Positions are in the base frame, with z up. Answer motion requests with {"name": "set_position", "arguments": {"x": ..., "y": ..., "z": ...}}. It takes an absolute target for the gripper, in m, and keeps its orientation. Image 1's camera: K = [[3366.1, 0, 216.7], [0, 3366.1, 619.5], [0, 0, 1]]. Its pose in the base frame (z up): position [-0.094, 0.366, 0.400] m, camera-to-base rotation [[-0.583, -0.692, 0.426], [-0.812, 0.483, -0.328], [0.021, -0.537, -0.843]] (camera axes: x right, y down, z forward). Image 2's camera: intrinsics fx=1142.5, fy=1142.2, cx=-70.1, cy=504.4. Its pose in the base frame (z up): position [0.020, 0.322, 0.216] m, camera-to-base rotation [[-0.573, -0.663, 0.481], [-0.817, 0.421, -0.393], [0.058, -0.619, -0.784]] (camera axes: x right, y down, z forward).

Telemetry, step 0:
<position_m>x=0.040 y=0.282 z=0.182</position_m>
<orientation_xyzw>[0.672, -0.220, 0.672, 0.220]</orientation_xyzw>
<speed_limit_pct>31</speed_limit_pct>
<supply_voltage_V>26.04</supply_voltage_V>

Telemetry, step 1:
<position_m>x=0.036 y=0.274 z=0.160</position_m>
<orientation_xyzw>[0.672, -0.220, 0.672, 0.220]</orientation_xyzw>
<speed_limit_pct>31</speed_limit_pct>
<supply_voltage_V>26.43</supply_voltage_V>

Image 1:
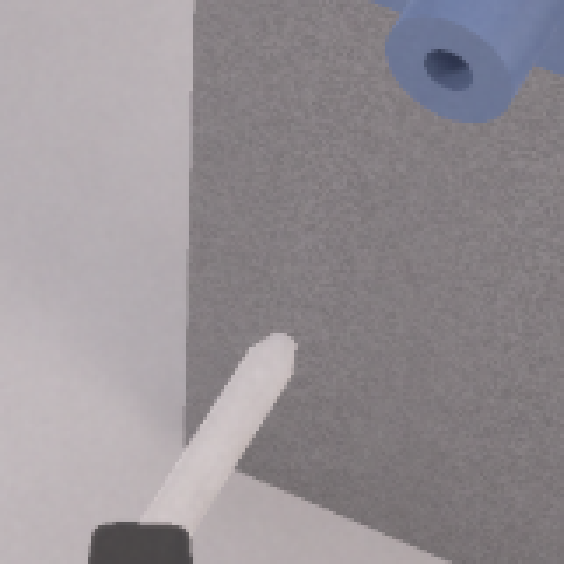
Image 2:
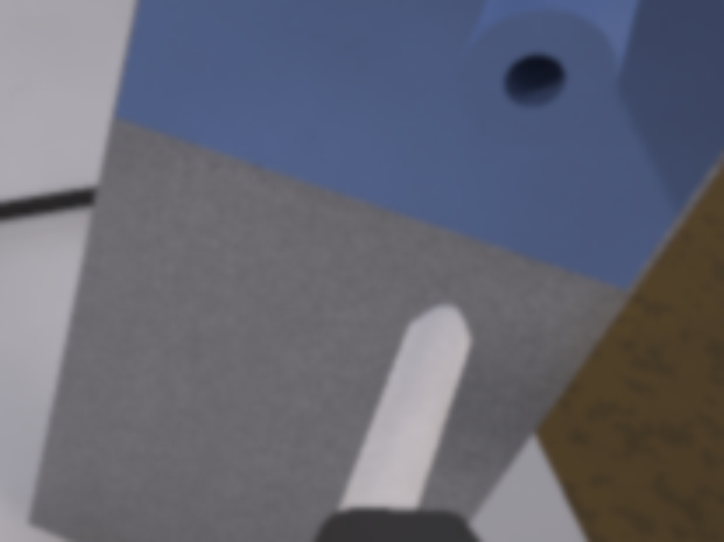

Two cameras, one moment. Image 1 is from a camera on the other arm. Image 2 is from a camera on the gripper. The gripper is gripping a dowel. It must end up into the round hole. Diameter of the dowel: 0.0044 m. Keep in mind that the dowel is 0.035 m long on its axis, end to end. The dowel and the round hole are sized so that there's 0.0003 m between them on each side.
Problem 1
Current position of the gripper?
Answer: x=0.036 y=0.274 z=0.160
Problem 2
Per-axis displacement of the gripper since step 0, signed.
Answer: x=-0.004 y=-0.008 z=-0.022
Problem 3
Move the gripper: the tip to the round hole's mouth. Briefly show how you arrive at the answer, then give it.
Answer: Now at x=0.036 y=0.274 z=0.160
Move by x=0.016 y=-0.031 z=0.002
x: 0.036 + 0.016 = 0.052
y: 0.274 - 0.031 = 0.243
z: 0.160 + 0.002 = 0.162
So: {"name": "set_position", "arguments": {"x": 0.052, "y": 0.243, "z": 0.162}}
